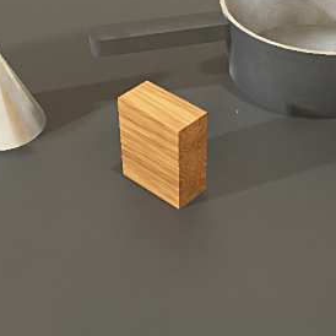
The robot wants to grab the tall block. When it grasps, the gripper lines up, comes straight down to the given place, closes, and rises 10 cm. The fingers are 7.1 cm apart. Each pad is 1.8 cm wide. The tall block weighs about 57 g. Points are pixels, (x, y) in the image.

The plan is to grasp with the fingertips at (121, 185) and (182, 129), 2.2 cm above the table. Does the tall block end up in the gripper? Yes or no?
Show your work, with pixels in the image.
Way in: clear.
The fingers overlap it by 4.4 cm from their tips.
Width at the pads: 2.8 cm
Once gripped, the pads press on it head-on.
Weight: about 57 g
Center of mass: (163, 145), 0.6 cm horizontally from the middle of where it's gripped
The pads can hold that.
Answer: Yes
